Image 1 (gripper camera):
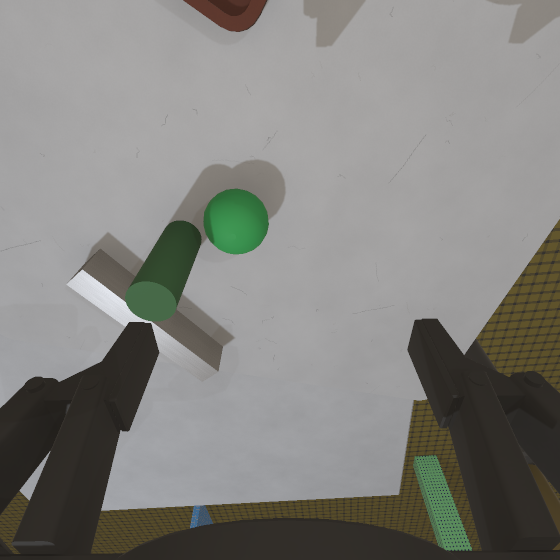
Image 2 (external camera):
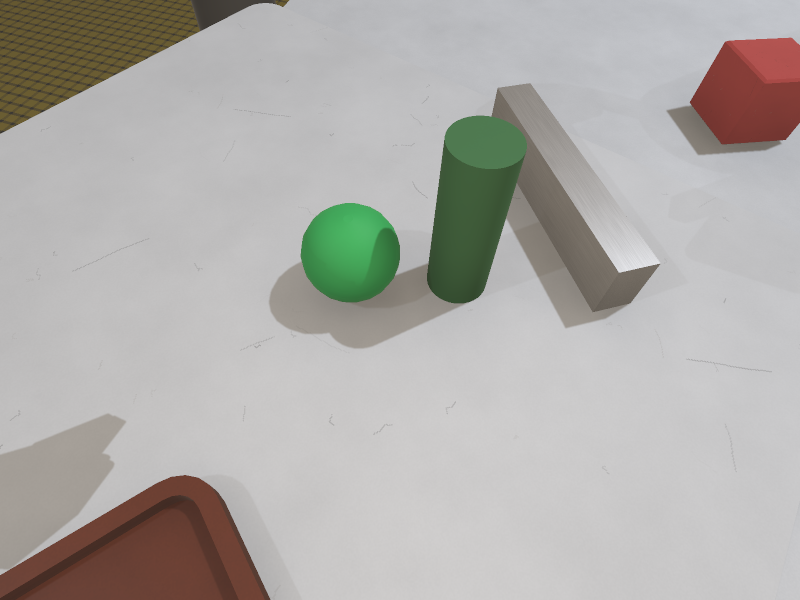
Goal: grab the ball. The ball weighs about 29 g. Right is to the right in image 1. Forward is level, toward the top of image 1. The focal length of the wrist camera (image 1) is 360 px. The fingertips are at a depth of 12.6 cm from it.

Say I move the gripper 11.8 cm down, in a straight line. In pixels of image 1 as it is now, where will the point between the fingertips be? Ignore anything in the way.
(281, 206)

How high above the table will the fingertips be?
4.2 cm

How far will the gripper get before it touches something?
All the way

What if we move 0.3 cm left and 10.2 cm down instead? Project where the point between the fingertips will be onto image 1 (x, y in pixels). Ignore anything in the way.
(276, 217)

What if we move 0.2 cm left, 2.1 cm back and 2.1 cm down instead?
(276, 340)

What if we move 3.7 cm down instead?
(282, 278)

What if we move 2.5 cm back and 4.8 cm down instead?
(281, 308)
